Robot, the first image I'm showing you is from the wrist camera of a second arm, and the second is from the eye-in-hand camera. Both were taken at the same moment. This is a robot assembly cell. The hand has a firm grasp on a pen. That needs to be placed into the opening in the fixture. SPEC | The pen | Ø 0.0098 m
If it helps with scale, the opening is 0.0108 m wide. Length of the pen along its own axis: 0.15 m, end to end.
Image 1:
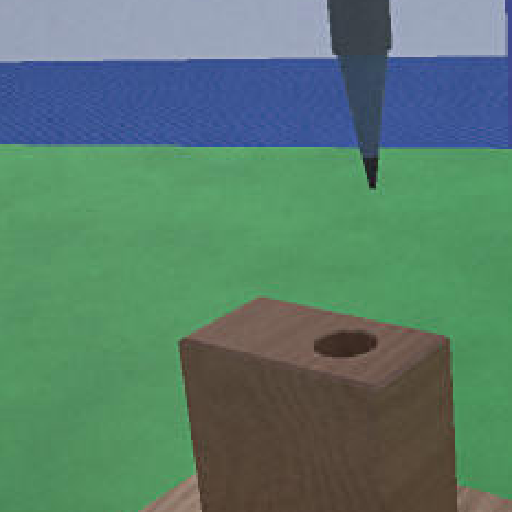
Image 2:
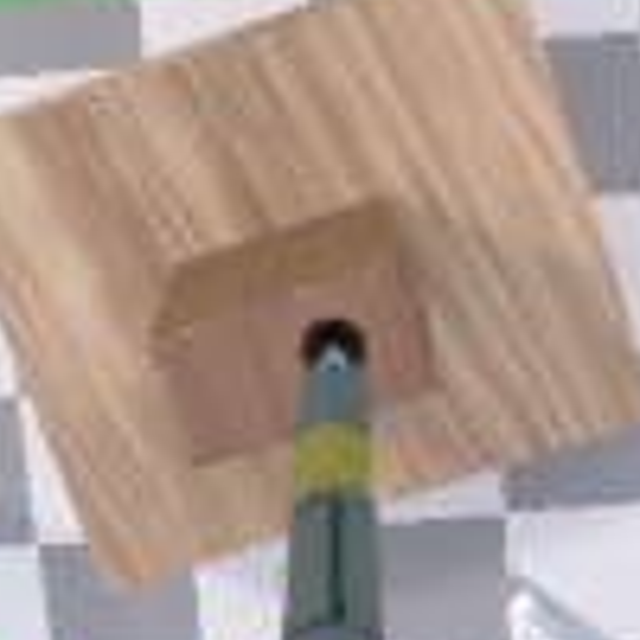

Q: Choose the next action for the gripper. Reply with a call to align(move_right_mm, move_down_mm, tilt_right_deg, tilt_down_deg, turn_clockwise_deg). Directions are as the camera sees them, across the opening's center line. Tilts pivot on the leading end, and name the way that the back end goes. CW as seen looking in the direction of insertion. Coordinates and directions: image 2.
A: align(0.0, 8.0, 0, -1, 0)
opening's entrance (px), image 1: (345, 343)
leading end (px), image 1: (372, 188)
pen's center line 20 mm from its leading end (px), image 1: (363, 70)
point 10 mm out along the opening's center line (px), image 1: (340, 289)
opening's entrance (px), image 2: (334, 351)
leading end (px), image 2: (333, 346)
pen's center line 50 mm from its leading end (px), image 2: (333, 461)
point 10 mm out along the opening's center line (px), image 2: (334, 369)
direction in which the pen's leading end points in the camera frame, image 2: [-0.01, -0.26, 0.96]
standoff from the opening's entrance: 26.0 mm
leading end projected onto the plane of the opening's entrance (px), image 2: (334, 303)
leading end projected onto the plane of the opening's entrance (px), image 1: (382, 329)
